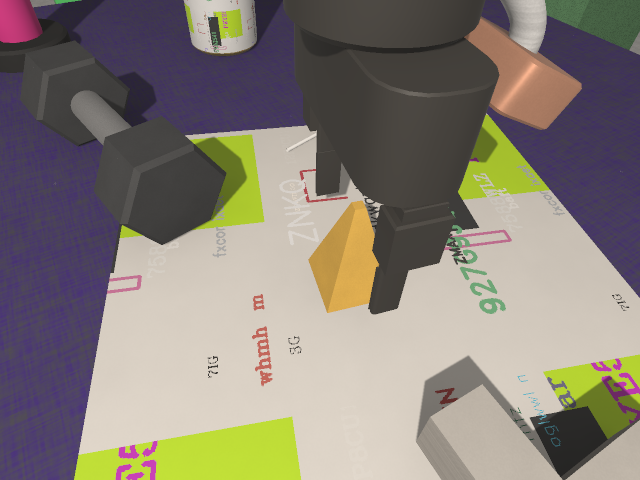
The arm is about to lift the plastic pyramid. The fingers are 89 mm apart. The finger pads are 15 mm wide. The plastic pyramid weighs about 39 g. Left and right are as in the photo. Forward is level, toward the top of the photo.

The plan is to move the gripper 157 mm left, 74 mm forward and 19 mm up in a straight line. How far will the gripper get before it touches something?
About 95 mm
